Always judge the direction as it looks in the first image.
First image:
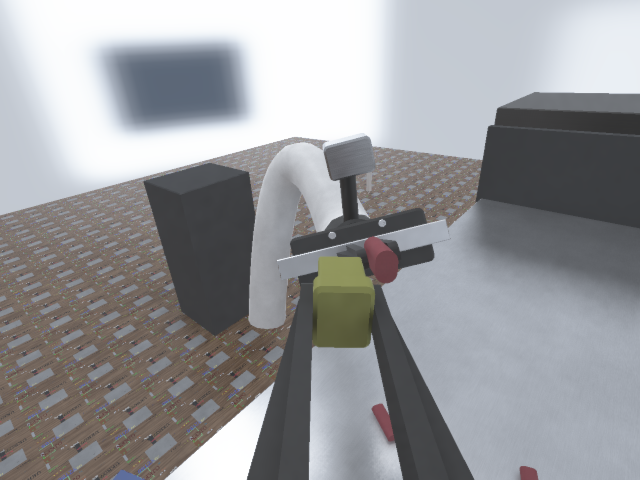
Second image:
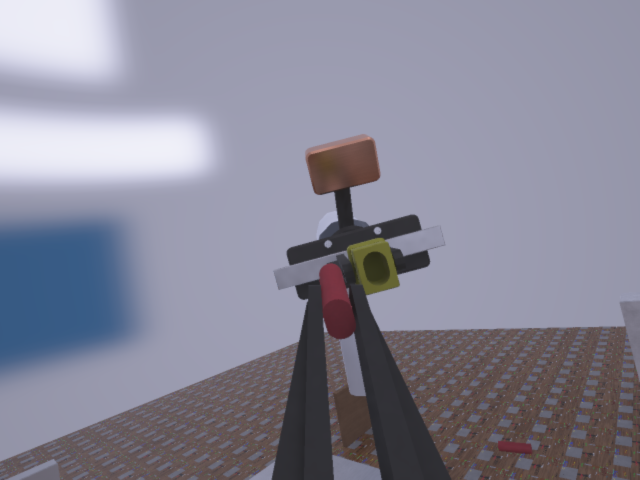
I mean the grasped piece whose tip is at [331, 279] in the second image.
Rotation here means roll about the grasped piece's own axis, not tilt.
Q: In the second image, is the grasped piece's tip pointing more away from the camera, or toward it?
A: away

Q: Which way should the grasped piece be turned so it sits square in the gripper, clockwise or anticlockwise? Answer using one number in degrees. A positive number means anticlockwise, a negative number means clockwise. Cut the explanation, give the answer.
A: +15
